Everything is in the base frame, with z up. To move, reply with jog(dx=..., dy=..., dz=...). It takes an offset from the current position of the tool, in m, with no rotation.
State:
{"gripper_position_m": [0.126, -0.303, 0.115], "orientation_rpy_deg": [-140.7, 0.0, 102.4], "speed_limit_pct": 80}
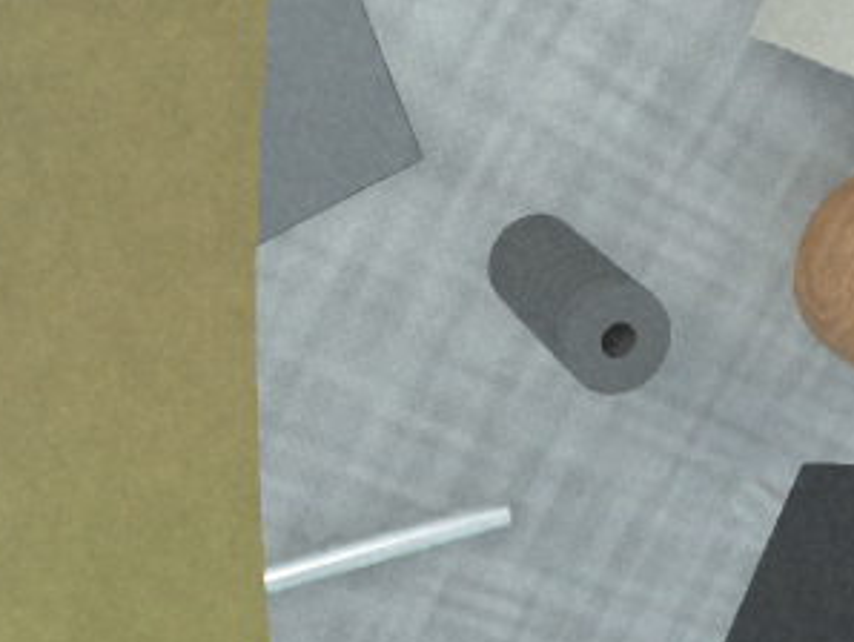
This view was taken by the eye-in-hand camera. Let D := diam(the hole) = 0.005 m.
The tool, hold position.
jog(dx=0.000, dy=0.000, dz=0.000)

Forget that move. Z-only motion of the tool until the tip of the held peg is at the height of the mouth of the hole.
jog(dx=0.000, dy=0.000, dz=-0.047)
